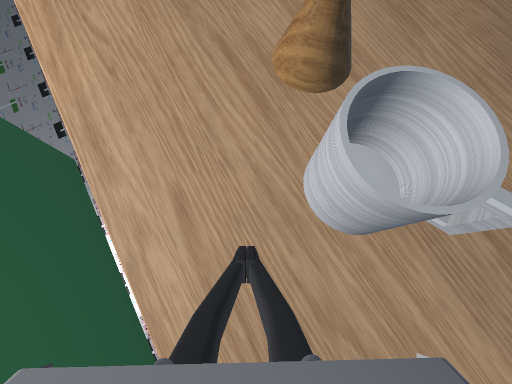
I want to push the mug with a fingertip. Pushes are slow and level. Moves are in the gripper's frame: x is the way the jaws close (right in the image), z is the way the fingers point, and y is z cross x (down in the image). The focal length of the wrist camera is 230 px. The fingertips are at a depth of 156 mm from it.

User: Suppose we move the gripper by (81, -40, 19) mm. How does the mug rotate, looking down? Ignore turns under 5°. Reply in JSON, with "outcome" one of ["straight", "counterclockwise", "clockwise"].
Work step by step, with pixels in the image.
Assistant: The push goes from (246, 255) to (355, 192).
In the image, it goes mostly right.
The center of mass is at (381, 174). Projected to the push's height, it's at (365, 185).
The push's line passes through the center of mass.
Pushing right, through the center of mass, slides it with almost no turn.
Answer: {"outcome": "straight"}

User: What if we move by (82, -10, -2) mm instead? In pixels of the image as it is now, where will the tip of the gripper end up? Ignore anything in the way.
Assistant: (368, 241)

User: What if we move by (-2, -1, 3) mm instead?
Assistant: (244, 251)
